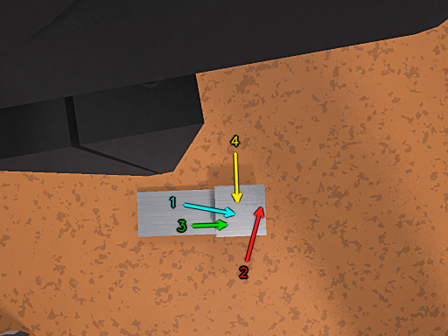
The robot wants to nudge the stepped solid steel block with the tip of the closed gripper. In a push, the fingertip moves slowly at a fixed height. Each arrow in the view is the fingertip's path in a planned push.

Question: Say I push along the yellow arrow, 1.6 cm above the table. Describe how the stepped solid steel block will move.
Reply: It slides, and turns clockwise by about 15° (seen from above).
